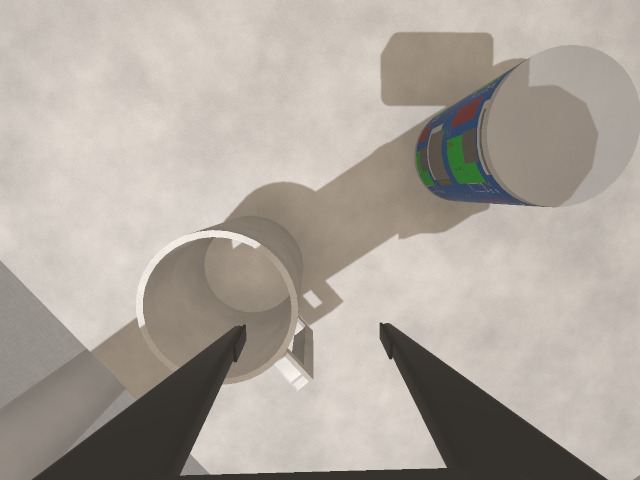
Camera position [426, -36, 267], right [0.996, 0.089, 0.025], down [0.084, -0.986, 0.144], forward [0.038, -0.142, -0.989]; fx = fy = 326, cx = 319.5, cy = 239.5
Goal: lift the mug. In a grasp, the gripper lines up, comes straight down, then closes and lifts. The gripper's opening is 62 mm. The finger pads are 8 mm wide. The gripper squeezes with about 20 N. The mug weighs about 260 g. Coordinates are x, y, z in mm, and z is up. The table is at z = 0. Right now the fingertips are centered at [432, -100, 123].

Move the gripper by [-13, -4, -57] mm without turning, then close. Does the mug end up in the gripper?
Yes.

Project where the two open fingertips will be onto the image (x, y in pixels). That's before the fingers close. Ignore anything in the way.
[243, 299] and [340, 297]

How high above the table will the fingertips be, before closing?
66 mm

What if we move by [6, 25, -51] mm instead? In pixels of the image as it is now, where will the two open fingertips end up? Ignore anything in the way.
[275, 258] and [376, 257]

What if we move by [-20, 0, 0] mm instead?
[203, 329] and [337, 326]

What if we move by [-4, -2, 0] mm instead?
[236, 335] and [369, 332]

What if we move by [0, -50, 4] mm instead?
[238, 435] and [368, 432]

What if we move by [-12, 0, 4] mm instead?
[216, 334] and [354, 332]

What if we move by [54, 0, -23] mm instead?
[356, 321] and [469, 319]

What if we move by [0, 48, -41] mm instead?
[266, 222] and [374, 221]

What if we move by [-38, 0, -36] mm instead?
[192, 300] and [301, 299]
